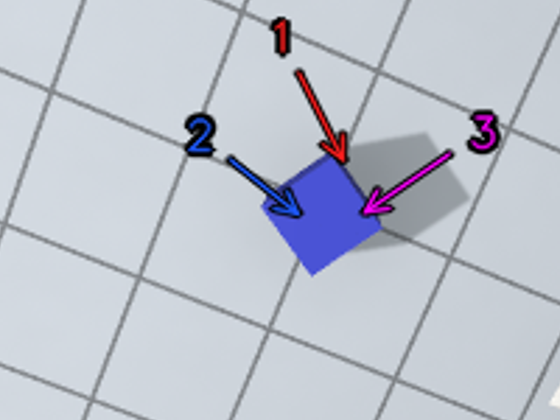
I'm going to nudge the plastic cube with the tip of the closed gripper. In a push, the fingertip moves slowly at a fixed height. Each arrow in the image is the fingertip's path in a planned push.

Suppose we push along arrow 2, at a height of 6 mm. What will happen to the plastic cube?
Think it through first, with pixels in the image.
The push goes from (230, 159) to (297, 213).
In the image, it goes mostly right.
The center of mass is at (322, 210).
The push's line passes below the center of mass.
Pushing right, below the center of mass, turns it counterclockwise.
Answer: It slides, and turns counterclockwise by about 40° (seen from above).
